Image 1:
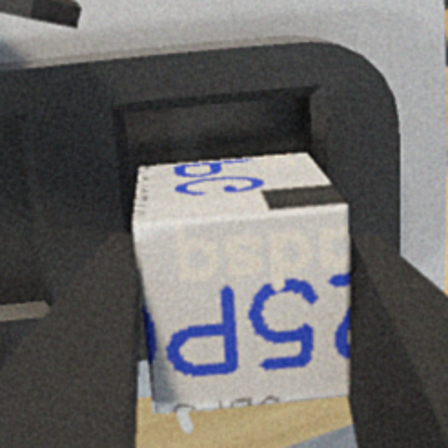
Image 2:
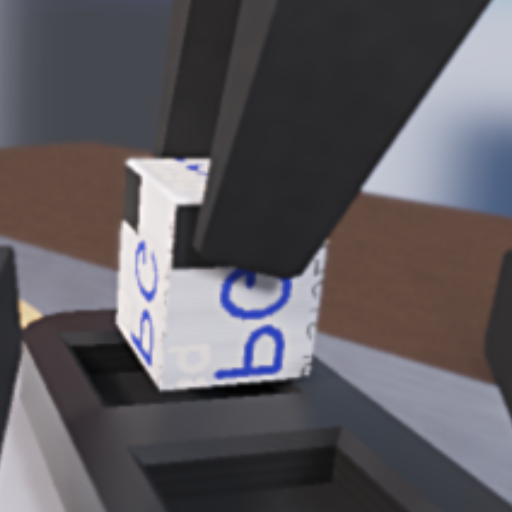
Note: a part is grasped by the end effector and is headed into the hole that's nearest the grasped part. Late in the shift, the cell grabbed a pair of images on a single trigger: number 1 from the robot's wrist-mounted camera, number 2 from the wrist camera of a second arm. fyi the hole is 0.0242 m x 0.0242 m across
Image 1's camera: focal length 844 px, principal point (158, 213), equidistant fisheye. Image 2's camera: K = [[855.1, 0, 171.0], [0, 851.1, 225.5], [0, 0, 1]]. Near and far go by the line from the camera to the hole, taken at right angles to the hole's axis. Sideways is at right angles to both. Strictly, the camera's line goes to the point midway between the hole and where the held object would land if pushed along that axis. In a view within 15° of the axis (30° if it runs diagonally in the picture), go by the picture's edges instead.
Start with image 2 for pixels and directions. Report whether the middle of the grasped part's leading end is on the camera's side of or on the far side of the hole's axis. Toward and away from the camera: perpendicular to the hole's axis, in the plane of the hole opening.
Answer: far side
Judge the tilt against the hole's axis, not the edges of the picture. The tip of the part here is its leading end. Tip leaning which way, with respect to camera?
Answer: Away from the camera.
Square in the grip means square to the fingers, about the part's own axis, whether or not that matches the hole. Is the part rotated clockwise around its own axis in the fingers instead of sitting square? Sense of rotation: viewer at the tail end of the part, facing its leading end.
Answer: no
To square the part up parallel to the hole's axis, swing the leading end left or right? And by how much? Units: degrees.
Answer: 0 degrees
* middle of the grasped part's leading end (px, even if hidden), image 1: (228, 239)
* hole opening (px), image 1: (226, 198)
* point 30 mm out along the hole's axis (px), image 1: (275, 282)
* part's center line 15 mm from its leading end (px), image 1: (238, 278)
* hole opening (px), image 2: (172, 360)
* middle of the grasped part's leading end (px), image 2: (208, 351)
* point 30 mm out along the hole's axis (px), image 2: (188, 151)
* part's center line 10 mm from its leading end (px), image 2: (214, 286)
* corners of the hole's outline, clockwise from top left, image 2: (70, 335), (219, 328), (287, 388), (112, 401)
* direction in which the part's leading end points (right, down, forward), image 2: [-0.07, 0.95, 0.29]
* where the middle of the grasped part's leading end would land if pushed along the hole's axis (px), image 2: (207, 359)
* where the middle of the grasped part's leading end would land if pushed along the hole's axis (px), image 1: (227, 236)
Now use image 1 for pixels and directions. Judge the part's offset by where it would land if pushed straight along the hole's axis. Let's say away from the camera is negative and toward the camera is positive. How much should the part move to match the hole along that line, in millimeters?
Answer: +5 mm
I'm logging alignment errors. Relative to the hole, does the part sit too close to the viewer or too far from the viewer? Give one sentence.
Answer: It sits too far from the viewer.
